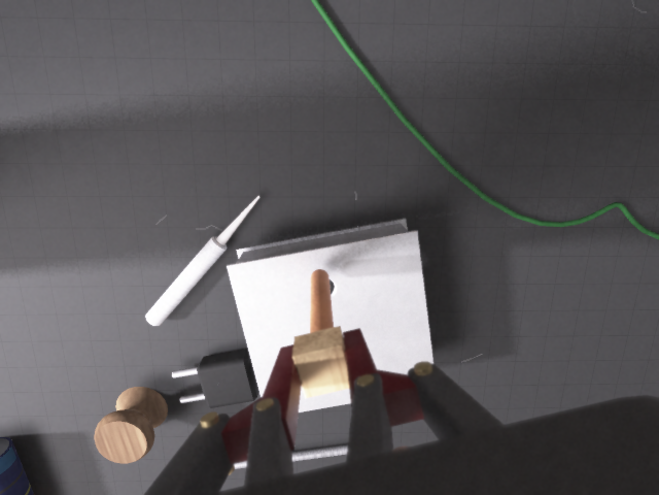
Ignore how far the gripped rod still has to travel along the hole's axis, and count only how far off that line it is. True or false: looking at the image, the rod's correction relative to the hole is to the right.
True
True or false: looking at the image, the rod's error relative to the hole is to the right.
False
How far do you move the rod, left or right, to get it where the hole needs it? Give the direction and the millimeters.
2.0 mm right
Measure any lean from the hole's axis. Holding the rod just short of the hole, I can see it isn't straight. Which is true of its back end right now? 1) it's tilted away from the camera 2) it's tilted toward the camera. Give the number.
1
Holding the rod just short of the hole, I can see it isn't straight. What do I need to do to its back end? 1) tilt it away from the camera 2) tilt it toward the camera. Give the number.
2
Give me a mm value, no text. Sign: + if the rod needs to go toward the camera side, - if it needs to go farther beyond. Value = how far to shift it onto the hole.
-9.5
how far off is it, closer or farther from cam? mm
closer, 9.5 mm
